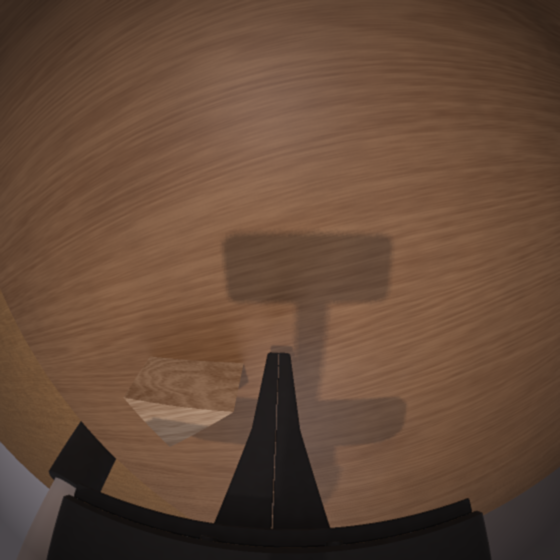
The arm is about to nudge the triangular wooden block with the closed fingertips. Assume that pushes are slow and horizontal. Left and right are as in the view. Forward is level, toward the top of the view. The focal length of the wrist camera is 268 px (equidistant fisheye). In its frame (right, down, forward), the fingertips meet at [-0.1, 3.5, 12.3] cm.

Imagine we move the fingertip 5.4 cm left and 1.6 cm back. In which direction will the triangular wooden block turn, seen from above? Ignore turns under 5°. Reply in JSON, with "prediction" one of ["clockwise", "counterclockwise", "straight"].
{"prediction": "straight"}
